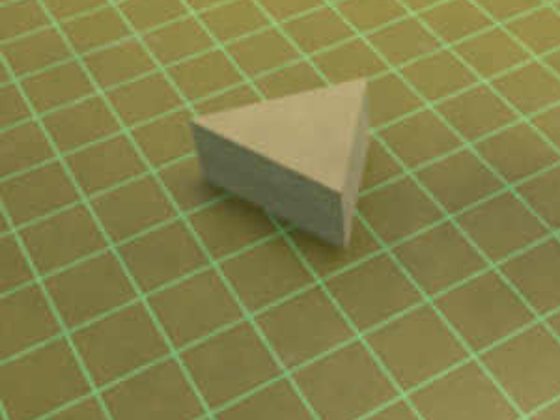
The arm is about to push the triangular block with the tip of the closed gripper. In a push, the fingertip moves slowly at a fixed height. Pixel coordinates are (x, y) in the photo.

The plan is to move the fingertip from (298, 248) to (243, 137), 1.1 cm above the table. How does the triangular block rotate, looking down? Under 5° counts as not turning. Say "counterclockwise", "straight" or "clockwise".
clockwise
